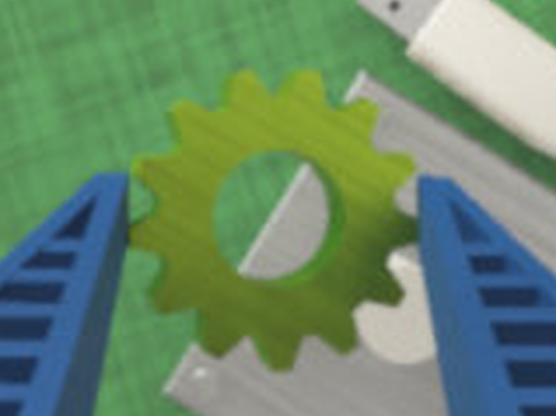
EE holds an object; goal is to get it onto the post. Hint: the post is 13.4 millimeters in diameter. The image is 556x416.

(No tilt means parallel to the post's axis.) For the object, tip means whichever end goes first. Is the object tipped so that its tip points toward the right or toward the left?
Its tip points toward the left.
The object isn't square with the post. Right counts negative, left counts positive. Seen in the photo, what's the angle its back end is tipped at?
-10°
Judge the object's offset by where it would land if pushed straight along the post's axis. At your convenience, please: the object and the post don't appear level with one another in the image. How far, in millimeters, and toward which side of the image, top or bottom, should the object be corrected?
Toward the bottom, 15.0 mm
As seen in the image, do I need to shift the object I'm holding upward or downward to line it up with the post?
downward
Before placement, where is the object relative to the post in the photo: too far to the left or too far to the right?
It's too far to the left.
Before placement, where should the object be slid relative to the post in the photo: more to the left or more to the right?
It should be slid more to the right.
